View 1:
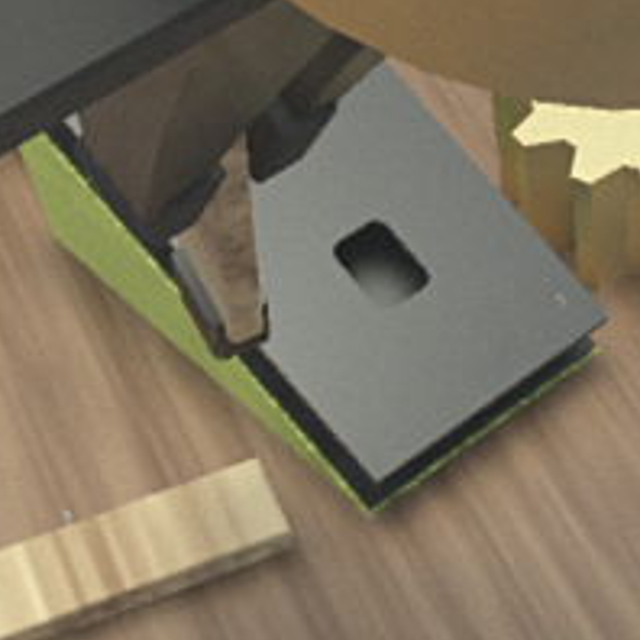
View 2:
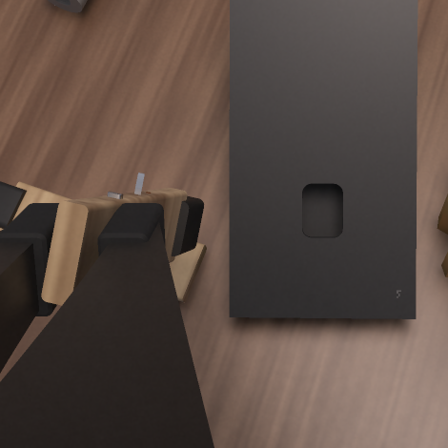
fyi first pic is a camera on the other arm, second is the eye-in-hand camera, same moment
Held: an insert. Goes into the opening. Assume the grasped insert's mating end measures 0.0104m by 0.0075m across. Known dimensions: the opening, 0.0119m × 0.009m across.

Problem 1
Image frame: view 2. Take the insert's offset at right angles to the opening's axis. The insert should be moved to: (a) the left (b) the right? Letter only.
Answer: b

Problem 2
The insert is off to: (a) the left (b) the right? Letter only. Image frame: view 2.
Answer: a

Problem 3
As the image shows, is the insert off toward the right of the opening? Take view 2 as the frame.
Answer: No

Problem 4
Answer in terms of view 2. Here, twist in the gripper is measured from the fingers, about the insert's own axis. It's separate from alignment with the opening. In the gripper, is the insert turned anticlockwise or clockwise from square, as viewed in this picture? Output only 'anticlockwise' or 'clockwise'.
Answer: clockwise

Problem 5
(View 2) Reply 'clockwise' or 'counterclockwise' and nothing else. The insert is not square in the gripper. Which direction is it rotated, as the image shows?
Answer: clockwise

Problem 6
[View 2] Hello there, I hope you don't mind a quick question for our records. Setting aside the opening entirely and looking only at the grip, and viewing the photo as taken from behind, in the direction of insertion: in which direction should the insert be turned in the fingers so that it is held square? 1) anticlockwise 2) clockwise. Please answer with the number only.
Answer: 1

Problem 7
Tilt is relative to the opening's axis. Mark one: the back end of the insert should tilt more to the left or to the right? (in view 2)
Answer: right

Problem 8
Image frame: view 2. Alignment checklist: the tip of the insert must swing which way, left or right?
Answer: left

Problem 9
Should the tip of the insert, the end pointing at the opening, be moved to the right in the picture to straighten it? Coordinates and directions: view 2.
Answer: No

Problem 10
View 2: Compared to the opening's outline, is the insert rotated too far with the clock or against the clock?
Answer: with

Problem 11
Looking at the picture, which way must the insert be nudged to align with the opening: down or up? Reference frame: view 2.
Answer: Up

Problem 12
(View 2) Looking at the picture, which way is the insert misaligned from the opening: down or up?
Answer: Down

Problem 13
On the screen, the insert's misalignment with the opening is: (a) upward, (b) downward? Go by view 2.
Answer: (b) downward
